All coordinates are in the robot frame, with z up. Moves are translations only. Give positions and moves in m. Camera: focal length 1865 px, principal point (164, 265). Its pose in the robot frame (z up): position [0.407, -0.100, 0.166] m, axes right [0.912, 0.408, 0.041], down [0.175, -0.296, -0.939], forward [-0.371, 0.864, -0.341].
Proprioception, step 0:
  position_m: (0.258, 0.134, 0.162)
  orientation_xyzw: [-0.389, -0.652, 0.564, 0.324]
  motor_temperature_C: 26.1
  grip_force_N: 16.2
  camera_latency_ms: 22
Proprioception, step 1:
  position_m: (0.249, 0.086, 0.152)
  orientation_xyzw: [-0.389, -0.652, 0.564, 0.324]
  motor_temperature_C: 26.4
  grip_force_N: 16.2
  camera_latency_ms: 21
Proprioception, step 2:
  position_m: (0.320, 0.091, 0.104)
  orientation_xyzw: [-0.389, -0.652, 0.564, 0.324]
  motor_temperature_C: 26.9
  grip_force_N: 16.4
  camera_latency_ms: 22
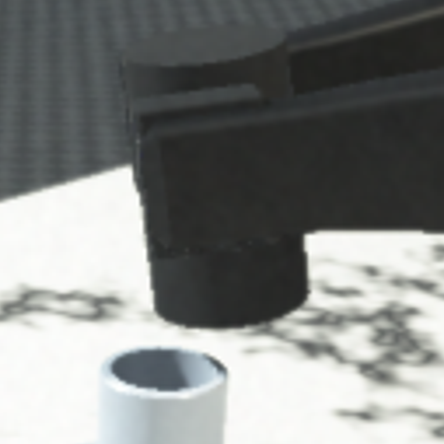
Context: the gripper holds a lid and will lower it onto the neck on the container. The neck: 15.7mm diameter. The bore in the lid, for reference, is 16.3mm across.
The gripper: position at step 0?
(0.258, 0.134, 0.162)

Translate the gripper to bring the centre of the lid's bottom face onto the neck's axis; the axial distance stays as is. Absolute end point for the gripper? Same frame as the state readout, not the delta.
(0.315, 0.082, 0.104)

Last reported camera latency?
22 ms
